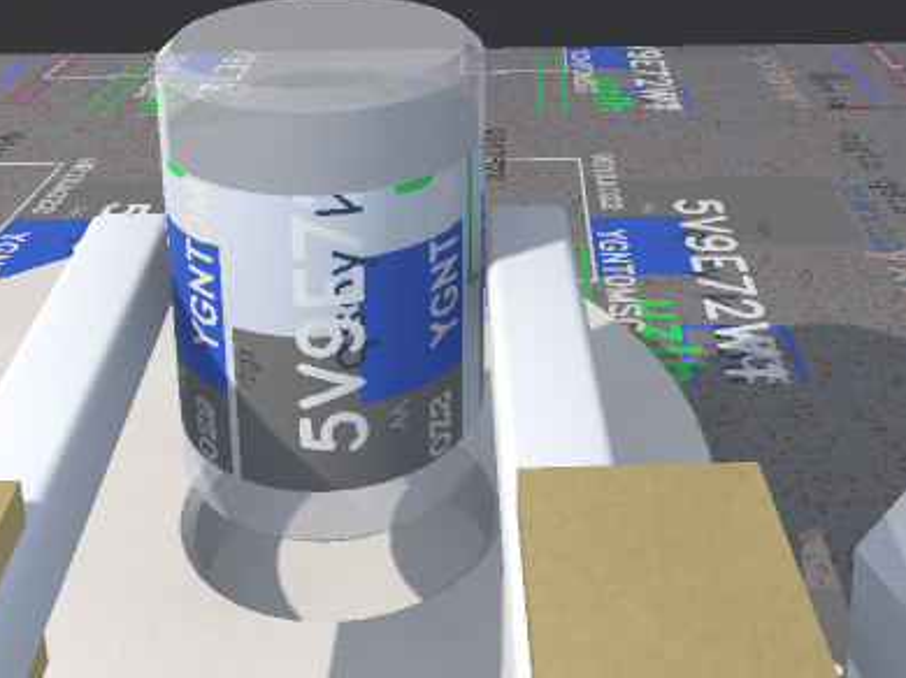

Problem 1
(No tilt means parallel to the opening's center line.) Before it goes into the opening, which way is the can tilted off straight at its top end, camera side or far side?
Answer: Camera side

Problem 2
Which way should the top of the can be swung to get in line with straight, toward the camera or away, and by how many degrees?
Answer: Away from the camera, 2°

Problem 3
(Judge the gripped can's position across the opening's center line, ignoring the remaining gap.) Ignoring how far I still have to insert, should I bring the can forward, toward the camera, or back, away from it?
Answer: I should bring it back.

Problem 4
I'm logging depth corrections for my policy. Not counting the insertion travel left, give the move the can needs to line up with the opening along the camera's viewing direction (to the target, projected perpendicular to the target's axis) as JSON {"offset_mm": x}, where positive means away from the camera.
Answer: {"offset_mm": 6.0}

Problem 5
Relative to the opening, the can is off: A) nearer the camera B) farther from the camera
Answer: A

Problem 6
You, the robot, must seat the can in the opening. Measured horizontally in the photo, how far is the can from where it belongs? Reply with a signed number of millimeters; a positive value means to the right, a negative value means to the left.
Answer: -0.9 mm

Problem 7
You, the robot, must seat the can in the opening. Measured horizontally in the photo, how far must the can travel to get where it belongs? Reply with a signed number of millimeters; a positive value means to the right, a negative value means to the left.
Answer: +0.9 mm
